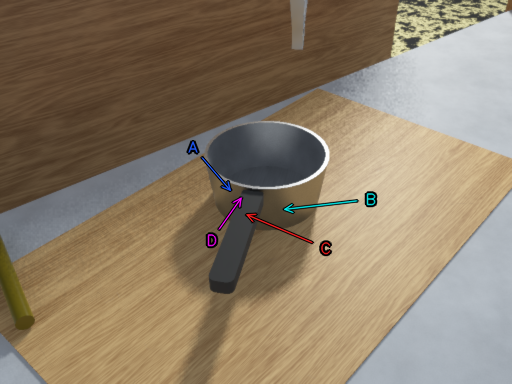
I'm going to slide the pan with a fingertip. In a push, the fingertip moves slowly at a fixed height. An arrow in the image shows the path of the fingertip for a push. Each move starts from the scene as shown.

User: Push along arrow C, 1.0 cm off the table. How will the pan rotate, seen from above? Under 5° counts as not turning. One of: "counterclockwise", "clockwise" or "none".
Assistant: clockwise

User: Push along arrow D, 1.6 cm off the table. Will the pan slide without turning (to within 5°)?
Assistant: No.
